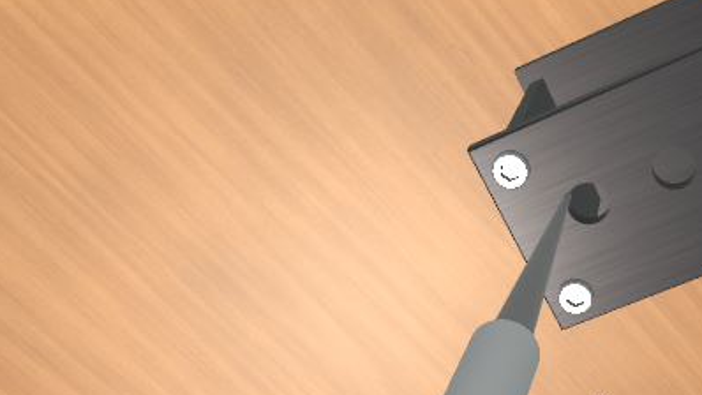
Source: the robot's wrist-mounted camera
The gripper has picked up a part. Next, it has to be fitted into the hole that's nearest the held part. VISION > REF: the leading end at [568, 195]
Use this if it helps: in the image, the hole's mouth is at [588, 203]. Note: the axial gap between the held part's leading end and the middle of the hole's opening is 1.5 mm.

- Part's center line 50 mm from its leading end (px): [512, 332]
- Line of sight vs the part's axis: 21°
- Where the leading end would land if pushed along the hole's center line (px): [569, 192]
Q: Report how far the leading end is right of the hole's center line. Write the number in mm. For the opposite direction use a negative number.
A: -3.5
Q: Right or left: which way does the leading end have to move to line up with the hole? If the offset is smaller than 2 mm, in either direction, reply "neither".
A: Right
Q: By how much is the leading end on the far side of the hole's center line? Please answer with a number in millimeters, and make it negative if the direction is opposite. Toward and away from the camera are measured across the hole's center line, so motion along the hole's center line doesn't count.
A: -1.0
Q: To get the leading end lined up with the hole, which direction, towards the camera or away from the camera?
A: Away
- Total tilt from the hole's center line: 2°
